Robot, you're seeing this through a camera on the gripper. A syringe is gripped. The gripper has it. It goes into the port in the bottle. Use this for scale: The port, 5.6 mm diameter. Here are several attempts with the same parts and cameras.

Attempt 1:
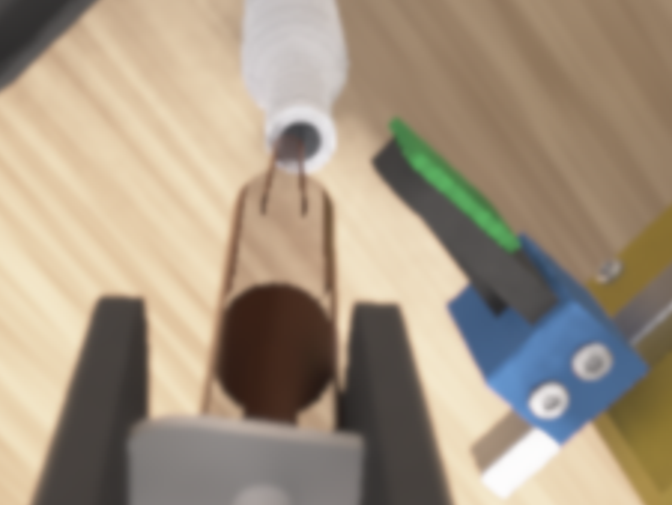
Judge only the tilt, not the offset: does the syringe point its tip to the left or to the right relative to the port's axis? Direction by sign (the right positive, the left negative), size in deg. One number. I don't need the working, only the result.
2
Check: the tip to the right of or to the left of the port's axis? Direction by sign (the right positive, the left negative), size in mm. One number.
-2
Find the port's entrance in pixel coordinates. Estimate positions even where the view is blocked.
[300, 141]
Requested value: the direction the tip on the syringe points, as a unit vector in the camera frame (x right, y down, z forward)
[0.06, -0.41, 0.91]

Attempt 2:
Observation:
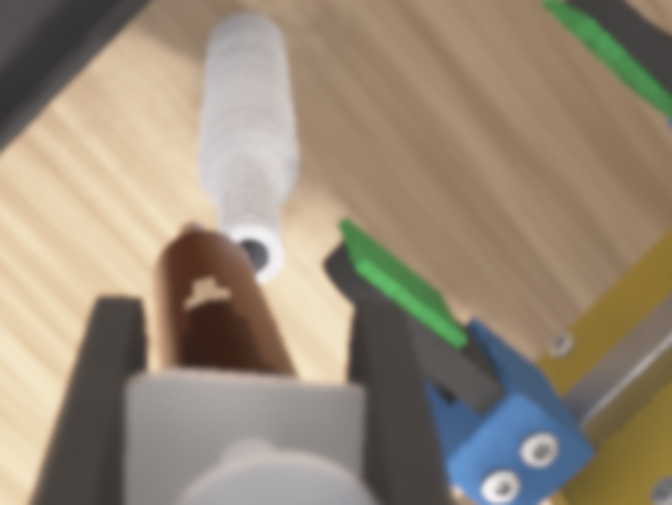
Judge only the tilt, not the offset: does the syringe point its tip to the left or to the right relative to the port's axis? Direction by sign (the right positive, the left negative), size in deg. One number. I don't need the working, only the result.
-5
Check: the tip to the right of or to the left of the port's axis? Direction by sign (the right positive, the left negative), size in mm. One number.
-8
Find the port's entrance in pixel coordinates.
[249, 256]
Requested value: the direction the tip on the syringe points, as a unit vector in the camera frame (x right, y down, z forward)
[-0.09, -0.23, 0.97]

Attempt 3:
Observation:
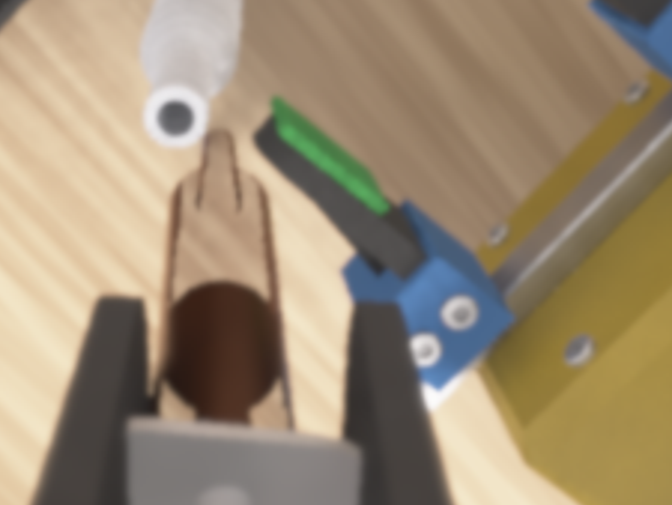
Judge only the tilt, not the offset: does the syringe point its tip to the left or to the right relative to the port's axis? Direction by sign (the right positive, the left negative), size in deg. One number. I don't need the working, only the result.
-2
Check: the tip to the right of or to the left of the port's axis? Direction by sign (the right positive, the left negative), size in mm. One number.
6
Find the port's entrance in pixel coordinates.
[175, 118]
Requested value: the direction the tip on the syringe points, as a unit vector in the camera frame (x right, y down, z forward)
[-0.02, -0.43, 0.90]

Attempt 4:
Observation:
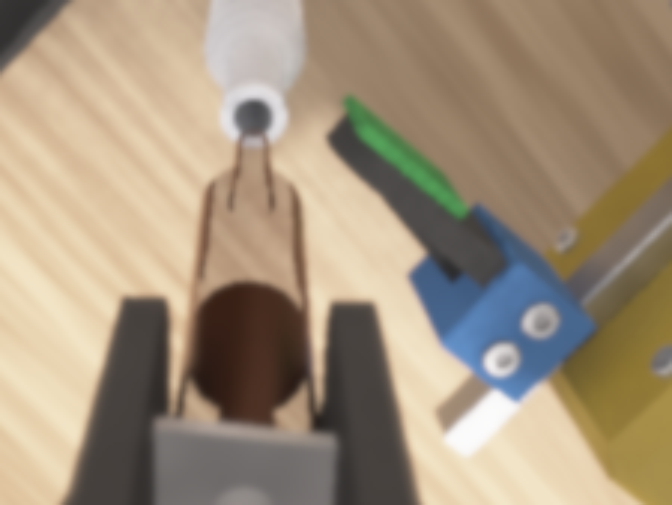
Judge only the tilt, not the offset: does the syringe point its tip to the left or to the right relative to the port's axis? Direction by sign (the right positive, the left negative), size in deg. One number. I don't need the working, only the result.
0
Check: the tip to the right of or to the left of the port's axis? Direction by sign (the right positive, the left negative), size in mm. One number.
0
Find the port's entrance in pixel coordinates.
[253, 118]
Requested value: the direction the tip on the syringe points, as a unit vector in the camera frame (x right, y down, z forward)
[0.02, -0.43, 0.90]

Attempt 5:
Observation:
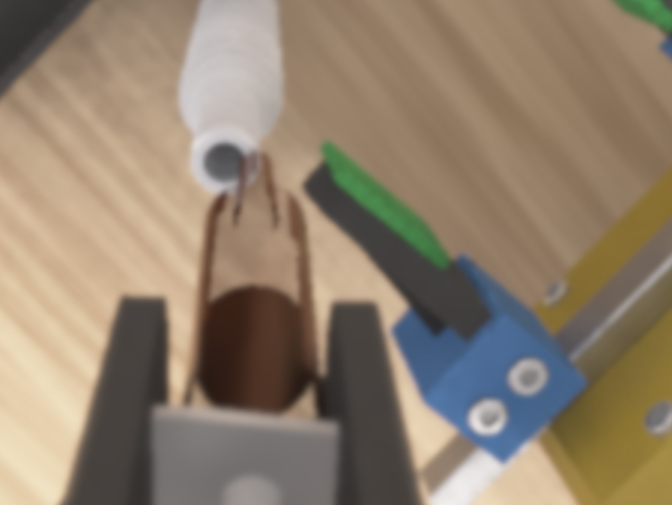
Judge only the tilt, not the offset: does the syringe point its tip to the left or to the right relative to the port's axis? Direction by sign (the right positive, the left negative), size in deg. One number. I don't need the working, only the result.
0
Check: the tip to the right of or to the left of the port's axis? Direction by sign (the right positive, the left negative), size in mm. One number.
4
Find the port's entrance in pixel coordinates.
[224, 162]
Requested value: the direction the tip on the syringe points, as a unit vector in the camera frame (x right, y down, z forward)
[0.02, -0.38, 0.93]
